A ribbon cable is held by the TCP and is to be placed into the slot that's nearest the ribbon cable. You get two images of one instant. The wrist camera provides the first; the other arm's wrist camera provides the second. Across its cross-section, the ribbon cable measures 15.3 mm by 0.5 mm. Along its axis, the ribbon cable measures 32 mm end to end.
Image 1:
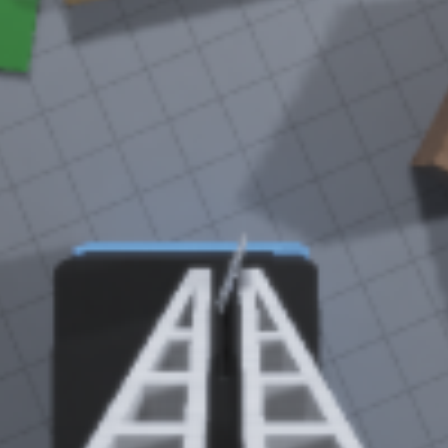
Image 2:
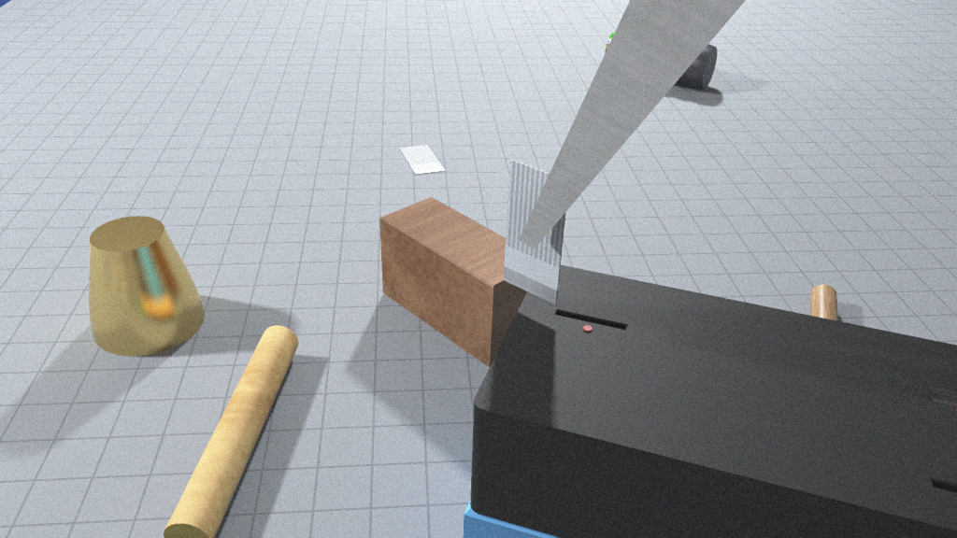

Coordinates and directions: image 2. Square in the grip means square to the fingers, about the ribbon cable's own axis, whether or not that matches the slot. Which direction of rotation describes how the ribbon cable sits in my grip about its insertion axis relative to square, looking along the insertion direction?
Clockwise
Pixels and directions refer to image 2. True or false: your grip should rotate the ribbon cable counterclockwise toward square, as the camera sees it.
True
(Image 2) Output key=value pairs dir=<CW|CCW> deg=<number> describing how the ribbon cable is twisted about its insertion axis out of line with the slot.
dir=CW deg=20
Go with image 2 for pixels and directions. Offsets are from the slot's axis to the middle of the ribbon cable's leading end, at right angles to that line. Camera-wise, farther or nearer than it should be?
Farther
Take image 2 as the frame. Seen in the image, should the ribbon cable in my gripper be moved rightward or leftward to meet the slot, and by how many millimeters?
Rightward, 15 mm
